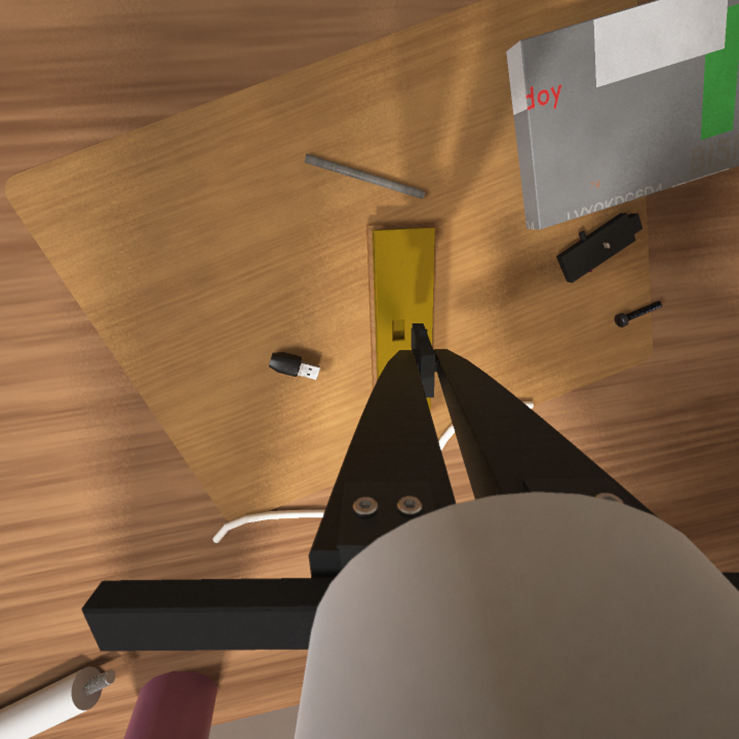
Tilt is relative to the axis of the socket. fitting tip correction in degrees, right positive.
-10

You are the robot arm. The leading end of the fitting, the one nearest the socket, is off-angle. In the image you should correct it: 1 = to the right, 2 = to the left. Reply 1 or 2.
2

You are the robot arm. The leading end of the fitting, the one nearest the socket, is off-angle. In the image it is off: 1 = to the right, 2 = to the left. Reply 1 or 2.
1

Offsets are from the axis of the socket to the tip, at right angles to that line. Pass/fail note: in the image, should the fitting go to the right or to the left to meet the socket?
To the left

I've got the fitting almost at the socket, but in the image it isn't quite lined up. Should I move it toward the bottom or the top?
bottom
